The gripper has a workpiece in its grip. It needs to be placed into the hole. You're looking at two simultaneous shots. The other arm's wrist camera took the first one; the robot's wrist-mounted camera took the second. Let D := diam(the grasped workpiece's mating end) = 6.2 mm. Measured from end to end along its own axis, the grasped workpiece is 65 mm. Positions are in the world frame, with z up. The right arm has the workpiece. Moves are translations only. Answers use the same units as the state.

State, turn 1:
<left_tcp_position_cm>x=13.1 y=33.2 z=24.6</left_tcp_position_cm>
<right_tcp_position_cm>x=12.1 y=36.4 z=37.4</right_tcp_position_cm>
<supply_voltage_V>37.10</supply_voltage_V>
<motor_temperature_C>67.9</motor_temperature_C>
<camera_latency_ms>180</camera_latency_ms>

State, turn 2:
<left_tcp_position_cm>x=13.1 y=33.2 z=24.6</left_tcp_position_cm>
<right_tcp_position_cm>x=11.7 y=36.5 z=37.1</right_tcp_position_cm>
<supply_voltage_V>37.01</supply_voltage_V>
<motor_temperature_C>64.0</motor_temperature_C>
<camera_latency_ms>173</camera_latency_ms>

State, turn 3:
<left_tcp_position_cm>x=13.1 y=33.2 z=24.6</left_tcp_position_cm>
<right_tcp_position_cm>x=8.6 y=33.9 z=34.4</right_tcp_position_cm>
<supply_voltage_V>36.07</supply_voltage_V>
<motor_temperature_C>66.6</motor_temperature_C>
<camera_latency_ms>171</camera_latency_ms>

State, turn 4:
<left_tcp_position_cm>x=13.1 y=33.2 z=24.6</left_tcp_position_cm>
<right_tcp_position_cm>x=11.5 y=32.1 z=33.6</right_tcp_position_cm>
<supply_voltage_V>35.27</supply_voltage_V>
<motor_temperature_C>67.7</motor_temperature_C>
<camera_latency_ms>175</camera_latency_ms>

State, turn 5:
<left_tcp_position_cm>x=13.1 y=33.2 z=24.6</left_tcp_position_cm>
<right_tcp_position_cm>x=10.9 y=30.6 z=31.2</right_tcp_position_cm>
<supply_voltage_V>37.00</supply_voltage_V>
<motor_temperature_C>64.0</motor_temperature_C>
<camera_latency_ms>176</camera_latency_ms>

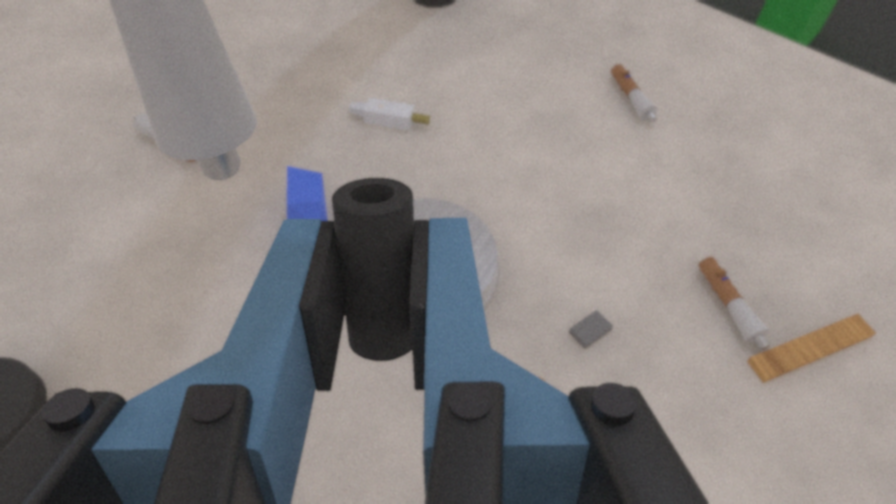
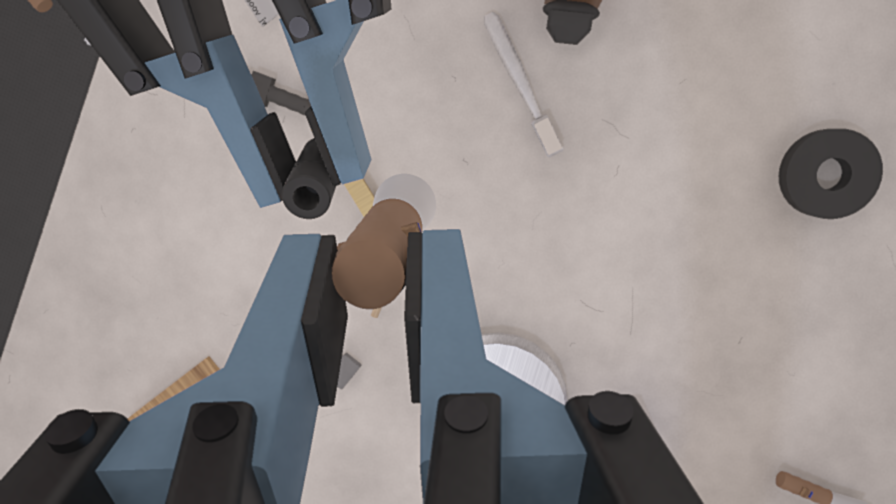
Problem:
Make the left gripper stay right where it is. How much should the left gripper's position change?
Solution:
x=0.0 y=0.0 z=0.0

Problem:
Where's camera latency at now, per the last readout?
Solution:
176 ms
